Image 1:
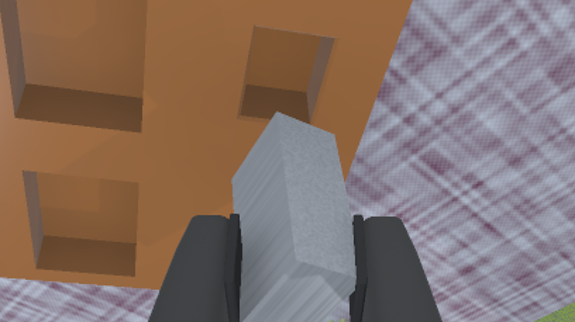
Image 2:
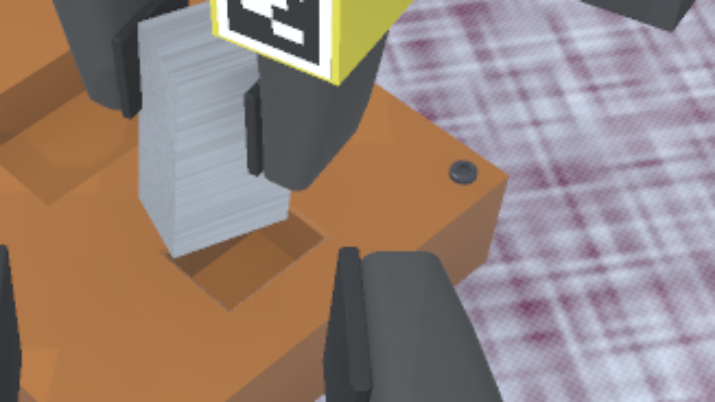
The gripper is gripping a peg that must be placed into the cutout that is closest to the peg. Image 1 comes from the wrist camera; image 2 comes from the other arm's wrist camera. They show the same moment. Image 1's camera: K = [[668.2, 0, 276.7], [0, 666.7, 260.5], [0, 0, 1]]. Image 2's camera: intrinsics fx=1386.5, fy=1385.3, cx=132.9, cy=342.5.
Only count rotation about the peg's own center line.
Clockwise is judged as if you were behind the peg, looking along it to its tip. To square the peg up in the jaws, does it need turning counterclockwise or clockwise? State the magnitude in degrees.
Counterclockwise, 30.1°
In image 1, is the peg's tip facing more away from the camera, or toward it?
Away
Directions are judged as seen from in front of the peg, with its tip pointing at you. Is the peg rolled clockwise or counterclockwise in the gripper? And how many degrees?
Counterclockwise, 30.1°
